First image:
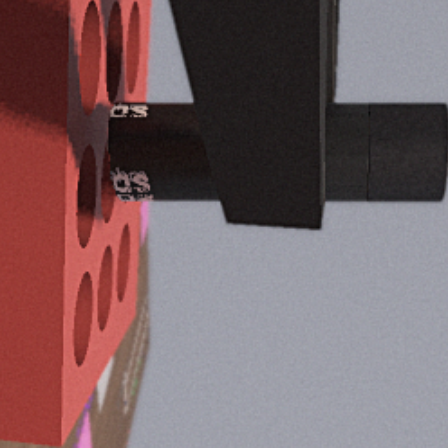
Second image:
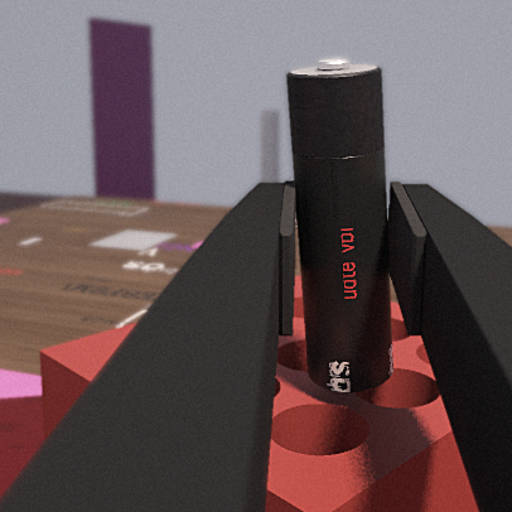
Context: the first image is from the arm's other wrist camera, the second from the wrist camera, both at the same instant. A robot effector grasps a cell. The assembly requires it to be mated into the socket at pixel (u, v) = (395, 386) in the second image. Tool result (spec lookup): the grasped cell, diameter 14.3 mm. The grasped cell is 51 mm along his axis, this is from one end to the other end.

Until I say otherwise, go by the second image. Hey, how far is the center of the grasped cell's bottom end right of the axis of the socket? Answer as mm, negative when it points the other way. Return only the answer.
-8

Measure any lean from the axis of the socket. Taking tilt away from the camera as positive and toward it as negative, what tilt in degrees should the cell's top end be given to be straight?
+7°

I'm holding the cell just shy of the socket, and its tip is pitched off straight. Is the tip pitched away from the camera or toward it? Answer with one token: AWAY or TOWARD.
AWAY

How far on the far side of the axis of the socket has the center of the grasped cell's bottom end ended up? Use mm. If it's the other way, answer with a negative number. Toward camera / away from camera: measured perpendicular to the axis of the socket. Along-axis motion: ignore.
-2

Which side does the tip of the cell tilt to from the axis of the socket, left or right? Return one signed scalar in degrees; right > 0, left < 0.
4

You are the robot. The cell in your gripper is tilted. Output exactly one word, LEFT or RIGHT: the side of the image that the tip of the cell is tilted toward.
RIGHT
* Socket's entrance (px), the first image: [86, 197]
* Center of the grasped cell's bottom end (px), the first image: [117, 152]
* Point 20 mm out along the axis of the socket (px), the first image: [218, 214]
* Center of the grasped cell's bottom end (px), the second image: [350, 370]
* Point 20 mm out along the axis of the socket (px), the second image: [399, 272]
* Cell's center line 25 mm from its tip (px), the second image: [342, 228]
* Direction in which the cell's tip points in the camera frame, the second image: [0.06, 0.96, 0.25]
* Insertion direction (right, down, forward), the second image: [-0.01, 0.99, 0.14]
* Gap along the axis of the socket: 3 mm
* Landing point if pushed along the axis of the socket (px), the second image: [350, 389]
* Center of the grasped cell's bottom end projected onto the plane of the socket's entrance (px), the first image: [94, 149]
